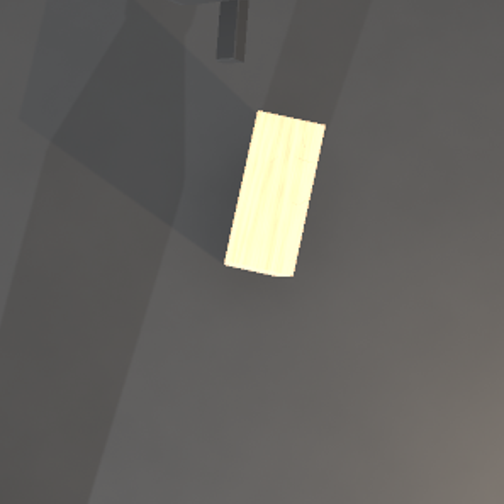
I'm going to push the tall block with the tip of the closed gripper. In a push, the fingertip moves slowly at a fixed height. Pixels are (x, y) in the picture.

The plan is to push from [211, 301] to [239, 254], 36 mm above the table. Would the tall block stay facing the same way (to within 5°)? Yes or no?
Yes
